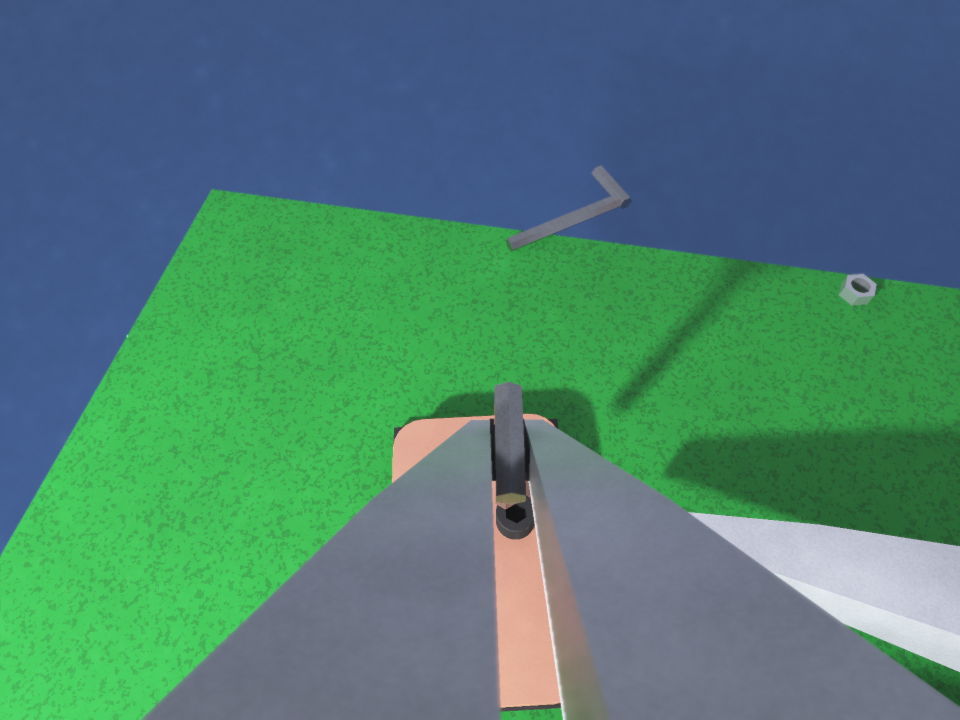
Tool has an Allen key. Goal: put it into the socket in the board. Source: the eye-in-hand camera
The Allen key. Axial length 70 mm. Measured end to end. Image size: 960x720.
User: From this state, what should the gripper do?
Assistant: Twist the Allen key 3° anticlockwise, as seen from its top. Move the Allen key 3.9 mm to the right and 1.3 mm away from the viewer. Then slide it straight in.
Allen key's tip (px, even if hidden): (505, 498)
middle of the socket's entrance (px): (516, 511)
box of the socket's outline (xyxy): [505, 500, 526, 522]
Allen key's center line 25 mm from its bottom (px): (506, 469)
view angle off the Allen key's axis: 19°
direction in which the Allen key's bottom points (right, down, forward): [0.02, 0.53, 0.85]
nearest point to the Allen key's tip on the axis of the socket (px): (517, 495)
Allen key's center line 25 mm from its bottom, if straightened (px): (506, 470)
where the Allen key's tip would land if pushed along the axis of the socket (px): (504, 514)
